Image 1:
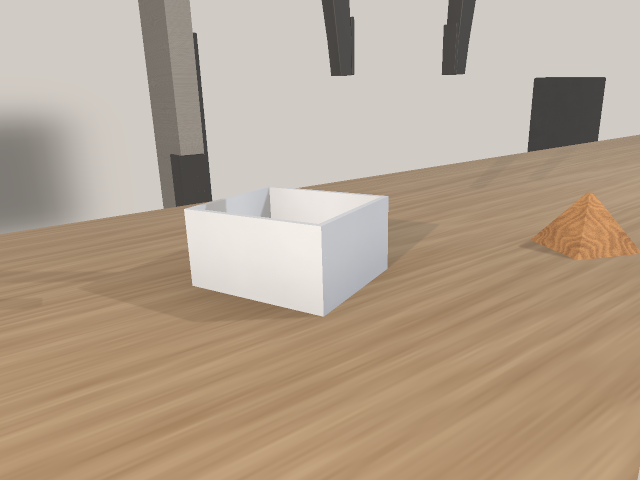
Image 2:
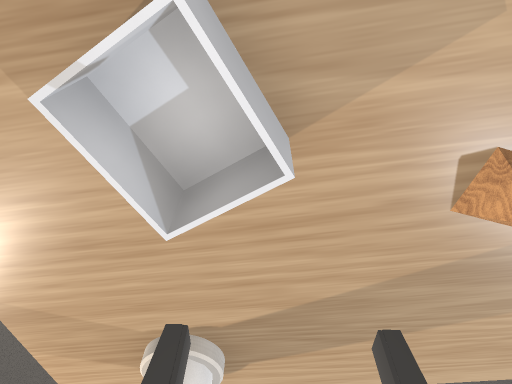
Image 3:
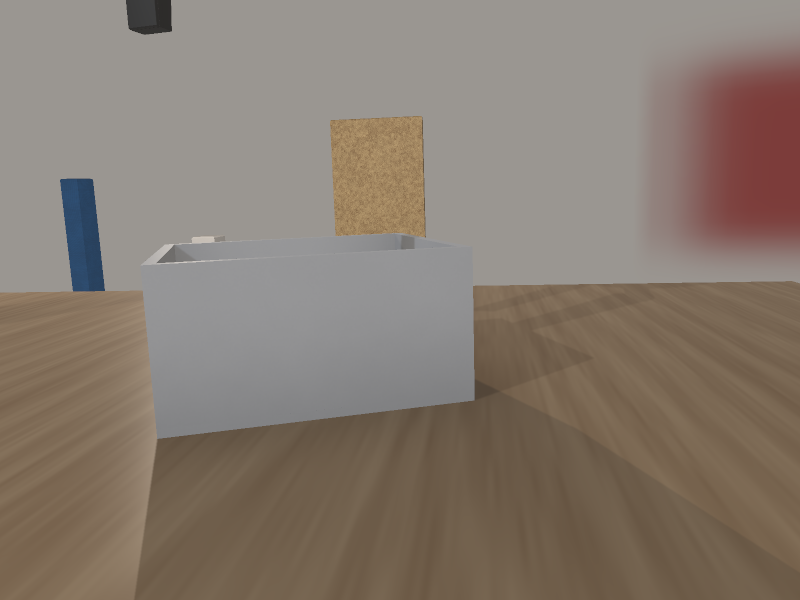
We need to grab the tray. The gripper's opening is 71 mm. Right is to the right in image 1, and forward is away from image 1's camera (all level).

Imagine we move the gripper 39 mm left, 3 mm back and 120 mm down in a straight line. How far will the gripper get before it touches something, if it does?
About 119 mm
